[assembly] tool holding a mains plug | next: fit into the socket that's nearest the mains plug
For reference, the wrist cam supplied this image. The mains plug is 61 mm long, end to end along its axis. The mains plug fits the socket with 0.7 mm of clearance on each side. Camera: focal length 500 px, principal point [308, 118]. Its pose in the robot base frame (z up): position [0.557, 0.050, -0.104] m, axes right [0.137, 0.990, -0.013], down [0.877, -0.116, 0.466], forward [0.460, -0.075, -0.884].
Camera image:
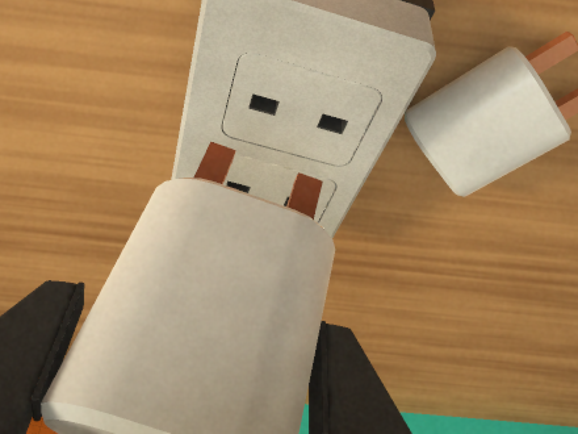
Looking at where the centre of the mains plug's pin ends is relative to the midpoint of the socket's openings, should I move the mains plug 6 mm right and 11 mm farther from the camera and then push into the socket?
No. Swing the mains plug's rear end 7° right and 5° closer to the camera, pivoting on its tip. Then make that move, and push it straight in.

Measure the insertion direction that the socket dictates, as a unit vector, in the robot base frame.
[-0.22, 0.10, -0.97]

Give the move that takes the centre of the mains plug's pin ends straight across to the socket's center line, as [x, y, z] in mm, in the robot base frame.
[12.5, 2.7, -2.5]

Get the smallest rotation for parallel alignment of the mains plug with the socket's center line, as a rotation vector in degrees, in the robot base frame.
[-8, -3, 1]

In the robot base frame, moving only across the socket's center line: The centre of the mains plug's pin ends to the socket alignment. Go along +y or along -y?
+y
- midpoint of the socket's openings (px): [298, 114]
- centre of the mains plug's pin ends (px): [266, 164]
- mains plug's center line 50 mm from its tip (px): [187, 384]
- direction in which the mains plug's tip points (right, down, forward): [0.21, -0.69, 0.69]
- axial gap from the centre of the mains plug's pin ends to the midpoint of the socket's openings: 33 mm
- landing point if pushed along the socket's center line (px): [282, 81]
